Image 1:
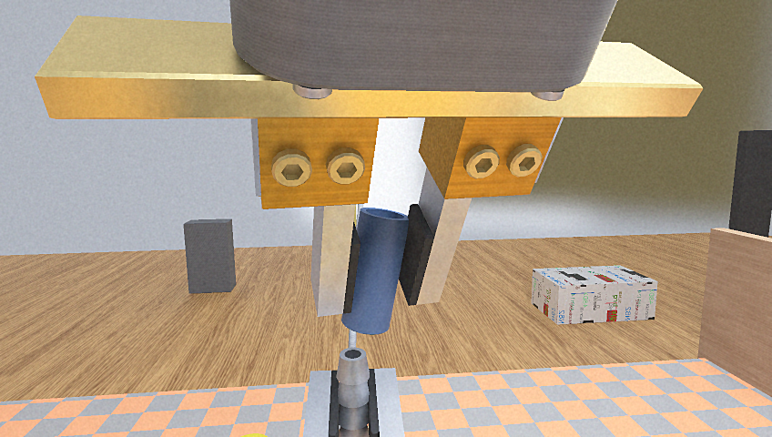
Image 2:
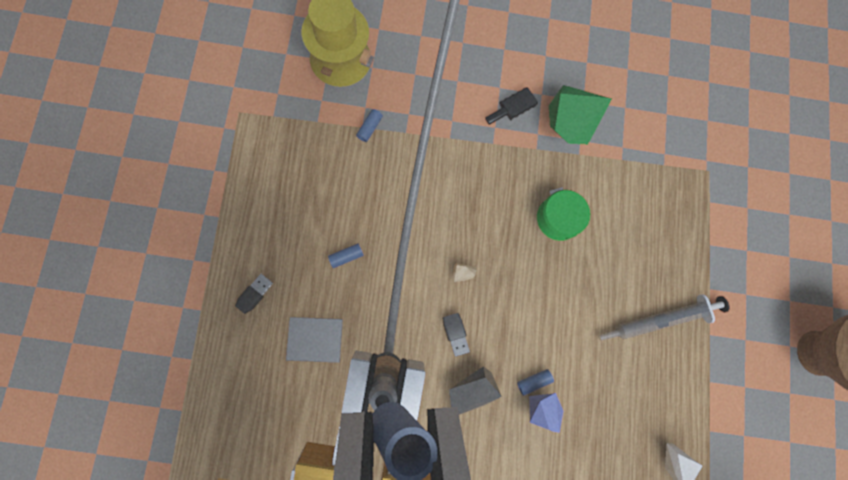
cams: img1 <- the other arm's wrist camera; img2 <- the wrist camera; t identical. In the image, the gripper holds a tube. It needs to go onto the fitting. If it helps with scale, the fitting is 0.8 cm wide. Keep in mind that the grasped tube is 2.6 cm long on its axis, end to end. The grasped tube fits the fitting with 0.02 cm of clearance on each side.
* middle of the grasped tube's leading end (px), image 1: (365, 324)
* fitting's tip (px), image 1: (352, 354)
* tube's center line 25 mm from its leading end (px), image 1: (384, 217)
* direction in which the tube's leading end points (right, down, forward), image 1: [-0.18, 0.97, 0.19]
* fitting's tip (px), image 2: (382, 402)
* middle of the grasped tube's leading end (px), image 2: (390, 424)
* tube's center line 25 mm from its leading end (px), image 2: (410, 453)
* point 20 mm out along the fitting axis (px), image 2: (380, 420)
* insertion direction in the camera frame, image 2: [-0.05, 0.10, 0.99]
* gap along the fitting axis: 9 mm
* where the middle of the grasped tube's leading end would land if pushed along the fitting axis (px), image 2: (390, 415)
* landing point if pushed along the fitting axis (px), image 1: (365, 360)
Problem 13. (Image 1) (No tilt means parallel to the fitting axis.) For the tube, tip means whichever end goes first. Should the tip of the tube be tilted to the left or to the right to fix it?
The tip should be tilted to the right.
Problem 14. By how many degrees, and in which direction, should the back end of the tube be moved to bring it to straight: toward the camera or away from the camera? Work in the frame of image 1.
2°, toward the camera
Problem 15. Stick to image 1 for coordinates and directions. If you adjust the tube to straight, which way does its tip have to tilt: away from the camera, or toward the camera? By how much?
Away from the camera, 2 degrees
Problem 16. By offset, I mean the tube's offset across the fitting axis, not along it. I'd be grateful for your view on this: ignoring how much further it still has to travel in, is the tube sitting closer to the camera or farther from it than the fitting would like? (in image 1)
closer
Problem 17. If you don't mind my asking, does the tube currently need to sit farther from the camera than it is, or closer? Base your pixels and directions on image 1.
farther
